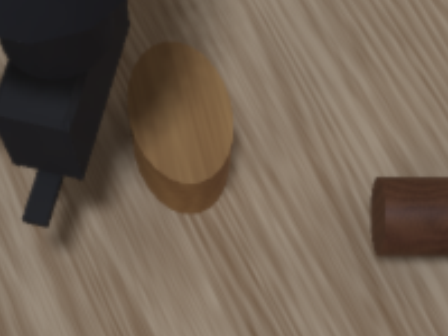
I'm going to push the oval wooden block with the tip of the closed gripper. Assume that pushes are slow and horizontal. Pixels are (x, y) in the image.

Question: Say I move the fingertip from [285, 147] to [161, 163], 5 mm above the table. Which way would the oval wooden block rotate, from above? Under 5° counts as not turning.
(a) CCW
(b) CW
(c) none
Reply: b
